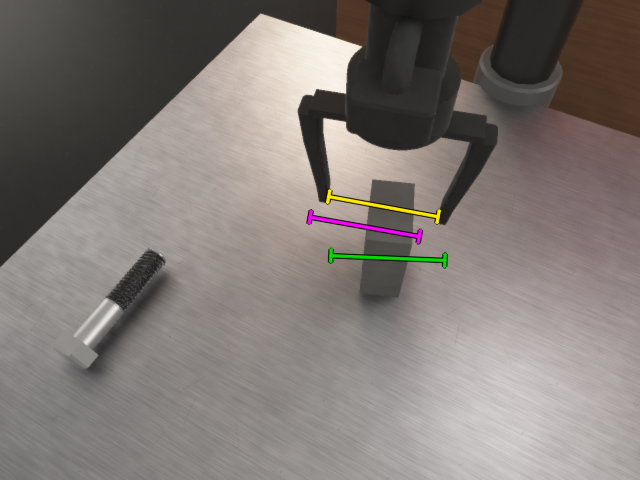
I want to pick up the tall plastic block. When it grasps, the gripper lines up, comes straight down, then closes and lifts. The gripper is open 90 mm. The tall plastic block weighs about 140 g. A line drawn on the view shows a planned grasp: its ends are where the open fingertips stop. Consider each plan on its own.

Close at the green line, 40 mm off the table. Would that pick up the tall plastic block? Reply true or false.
true

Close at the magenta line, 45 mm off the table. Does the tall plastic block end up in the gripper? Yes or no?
Yes

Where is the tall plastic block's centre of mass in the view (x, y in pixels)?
(385, 240)
